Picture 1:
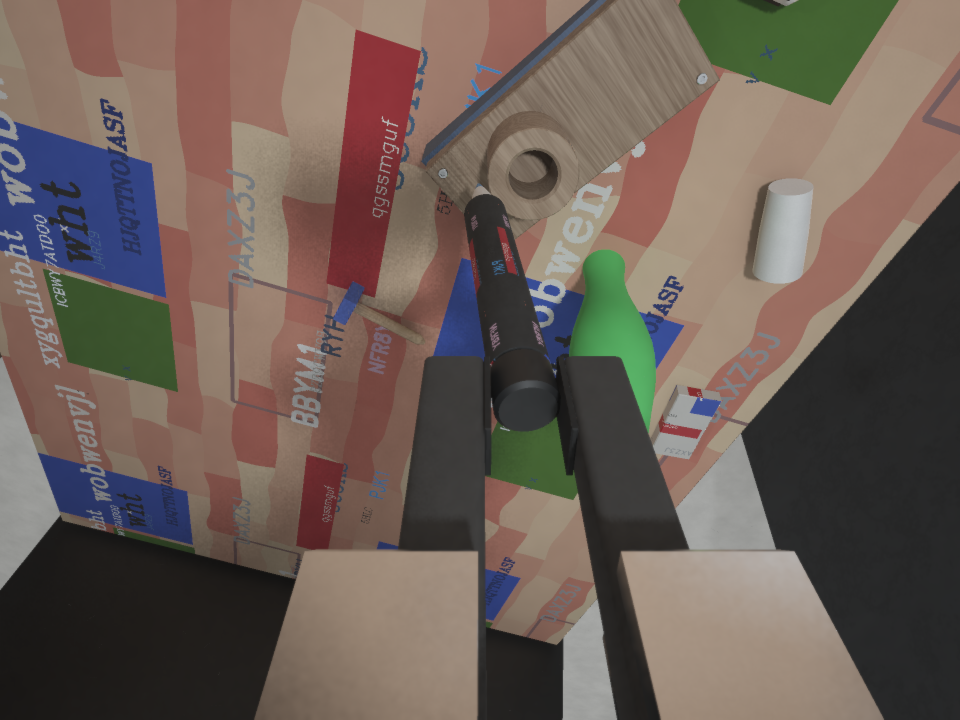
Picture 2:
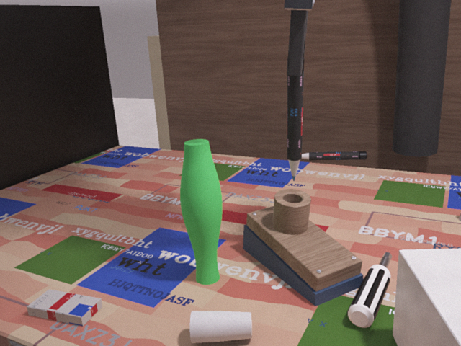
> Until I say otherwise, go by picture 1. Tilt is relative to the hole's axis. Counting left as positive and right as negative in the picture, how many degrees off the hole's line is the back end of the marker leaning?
-4°

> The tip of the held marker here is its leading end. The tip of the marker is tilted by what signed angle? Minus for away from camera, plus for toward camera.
+4°

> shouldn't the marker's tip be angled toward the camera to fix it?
no

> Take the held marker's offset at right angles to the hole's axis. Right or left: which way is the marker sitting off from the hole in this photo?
left
